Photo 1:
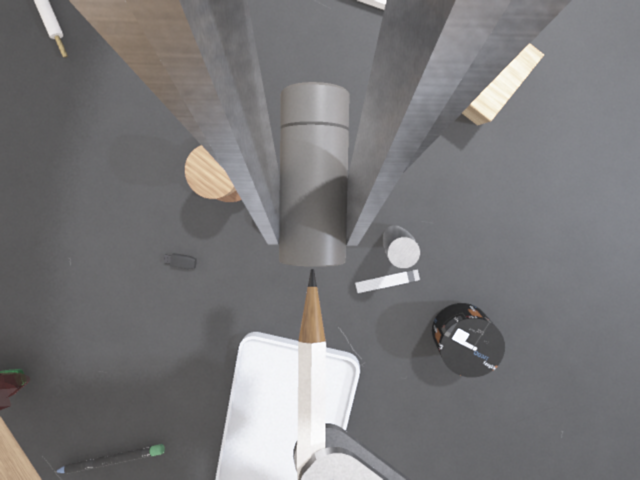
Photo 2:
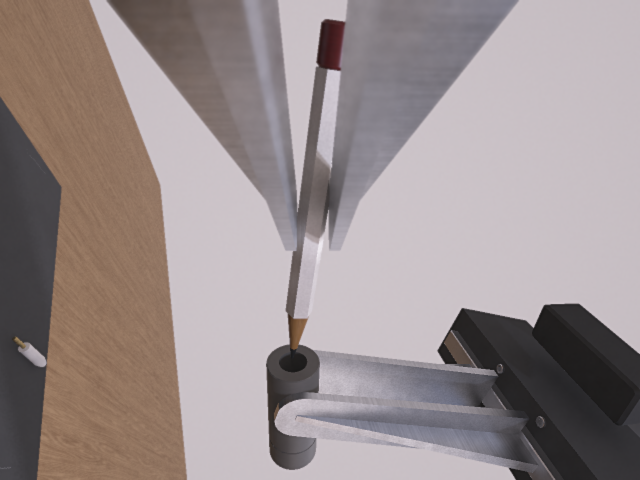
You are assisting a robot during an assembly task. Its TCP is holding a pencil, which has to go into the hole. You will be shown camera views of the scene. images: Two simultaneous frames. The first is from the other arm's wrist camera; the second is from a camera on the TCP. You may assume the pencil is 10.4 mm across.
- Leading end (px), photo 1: [312, 268]
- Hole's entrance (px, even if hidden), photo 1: [312, 262]
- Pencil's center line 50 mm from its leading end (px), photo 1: [311, 419]
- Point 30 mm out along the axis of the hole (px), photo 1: [310, 349]
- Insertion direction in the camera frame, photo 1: [0.02, -1.00, -0.07]
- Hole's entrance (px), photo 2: [293, 361]
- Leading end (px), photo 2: [292, 357]
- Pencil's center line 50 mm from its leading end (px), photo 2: [307, 252]
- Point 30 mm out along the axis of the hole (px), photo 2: [293, 302]
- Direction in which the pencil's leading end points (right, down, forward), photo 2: [-0.14, 0.88, 0.45]
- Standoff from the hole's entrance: 2.4 mm
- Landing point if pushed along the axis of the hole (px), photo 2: [292, 362]
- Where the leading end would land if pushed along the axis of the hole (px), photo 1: [312, 261]

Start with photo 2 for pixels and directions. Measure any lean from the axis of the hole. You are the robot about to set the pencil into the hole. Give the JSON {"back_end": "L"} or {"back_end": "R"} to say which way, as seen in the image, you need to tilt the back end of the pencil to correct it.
{"back_end": "L"}

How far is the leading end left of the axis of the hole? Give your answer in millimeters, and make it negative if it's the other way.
0.4

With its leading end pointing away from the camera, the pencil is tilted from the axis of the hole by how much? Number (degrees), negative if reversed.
0

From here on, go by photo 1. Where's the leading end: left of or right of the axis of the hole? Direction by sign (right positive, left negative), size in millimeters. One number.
0.1

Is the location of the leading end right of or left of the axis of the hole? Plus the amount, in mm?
Right, 0.1 mm

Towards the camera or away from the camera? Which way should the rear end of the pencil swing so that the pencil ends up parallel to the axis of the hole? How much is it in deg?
Away, 6 deg

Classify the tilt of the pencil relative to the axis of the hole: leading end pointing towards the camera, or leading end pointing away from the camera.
Away
